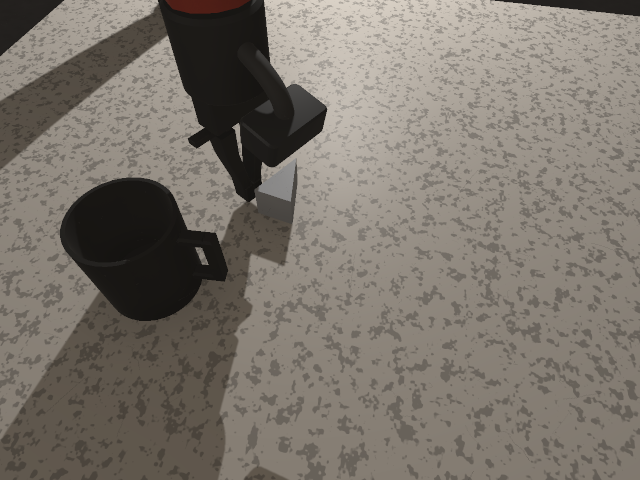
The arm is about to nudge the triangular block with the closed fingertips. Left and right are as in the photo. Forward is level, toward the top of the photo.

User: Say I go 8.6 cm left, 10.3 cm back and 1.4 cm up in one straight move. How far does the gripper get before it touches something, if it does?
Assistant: About 6.0 cm
